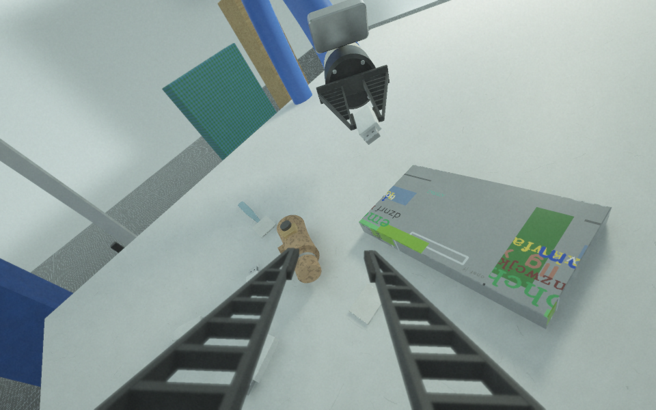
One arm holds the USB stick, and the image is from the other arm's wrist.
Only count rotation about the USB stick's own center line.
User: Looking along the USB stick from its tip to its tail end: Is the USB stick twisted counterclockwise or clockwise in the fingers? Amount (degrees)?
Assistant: 24.7 degrees counterclockwise

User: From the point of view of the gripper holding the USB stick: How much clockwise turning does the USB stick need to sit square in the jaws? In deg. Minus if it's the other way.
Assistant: -24.7
